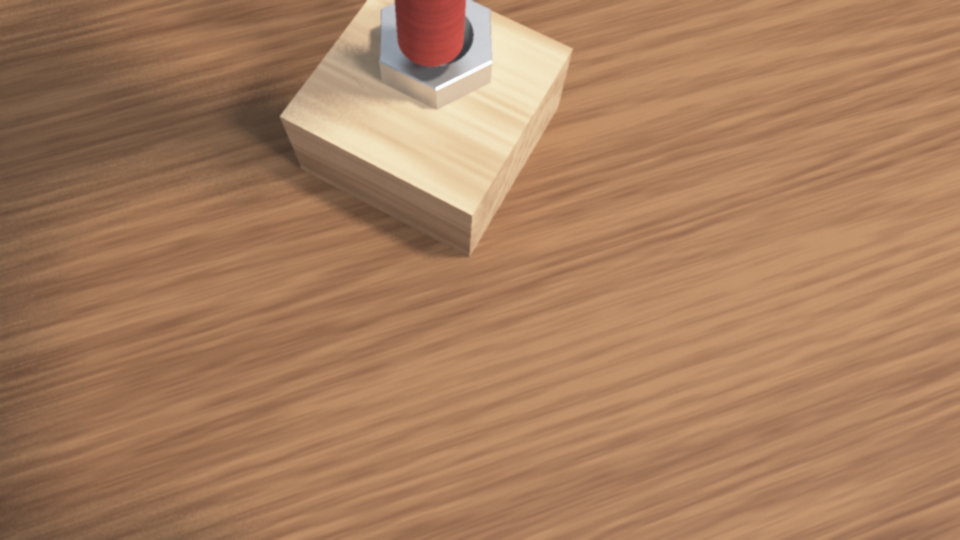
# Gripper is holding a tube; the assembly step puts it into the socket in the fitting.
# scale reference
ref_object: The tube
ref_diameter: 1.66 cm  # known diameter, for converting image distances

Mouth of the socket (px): [435, 34]
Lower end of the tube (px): [430, 38]
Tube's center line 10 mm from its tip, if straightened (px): [429, 11]
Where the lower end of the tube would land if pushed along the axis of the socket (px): [431, 55]
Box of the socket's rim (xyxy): [398, 3, 473, 65]
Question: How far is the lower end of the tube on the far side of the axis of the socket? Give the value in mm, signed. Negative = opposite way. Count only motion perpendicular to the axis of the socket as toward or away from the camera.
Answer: -7
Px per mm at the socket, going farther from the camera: 3.1
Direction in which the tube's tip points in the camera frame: [-0.06, 0.33, 0.94]
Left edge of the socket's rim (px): [397, 35]
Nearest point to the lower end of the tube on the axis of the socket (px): [435, 16]
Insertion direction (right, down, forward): [-0.03, 0.35, 0.94]
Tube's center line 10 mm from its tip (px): [430, 11]
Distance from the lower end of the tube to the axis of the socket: 7 mm
